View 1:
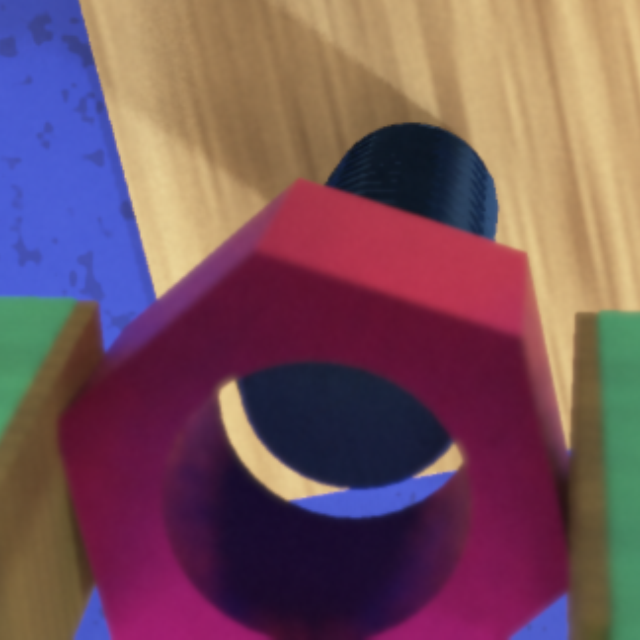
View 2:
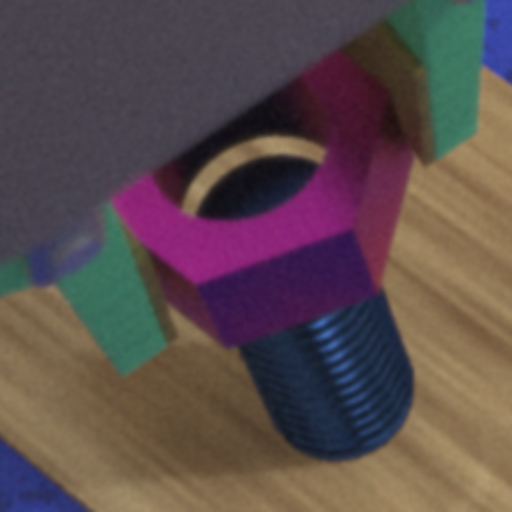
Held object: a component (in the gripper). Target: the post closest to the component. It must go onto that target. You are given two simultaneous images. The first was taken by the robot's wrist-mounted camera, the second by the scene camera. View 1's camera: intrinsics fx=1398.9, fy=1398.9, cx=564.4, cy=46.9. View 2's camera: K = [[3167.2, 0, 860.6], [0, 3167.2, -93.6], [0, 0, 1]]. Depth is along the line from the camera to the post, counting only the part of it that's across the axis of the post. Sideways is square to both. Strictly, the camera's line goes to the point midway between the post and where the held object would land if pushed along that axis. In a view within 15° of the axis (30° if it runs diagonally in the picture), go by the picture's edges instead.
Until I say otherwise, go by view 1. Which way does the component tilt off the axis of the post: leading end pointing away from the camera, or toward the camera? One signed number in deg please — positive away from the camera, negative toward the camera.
0
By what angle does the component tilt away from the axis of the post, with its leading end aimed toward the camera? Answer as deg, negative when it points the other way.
0
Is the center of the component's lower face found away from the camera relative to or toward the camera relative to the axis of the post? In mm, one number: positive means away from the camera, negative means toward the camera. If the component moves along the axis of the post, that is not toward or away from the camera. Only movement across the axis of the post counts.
0.0
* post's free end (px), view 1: (355,384)
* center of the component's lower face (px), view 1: (351,396)
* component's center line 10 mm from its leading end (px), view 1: (327,473)
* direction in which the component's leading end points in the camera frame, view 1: [-0.01, -0.19, 0.98]
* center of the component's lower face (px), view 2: (267,212)
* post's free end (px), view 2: (271,221)
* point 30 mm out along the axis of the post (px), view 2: (204,59)
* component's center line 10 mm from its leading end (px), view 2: (246,160)
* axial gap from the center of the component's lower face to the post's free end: 1.8 mm
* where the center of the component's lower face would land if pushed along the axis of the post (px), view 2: (271,221)
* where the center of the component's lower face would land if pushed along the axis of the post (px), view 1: (355,384)
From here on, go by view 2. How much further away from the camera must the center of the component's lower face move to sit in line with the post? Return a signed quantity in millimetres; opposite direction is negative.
0.0
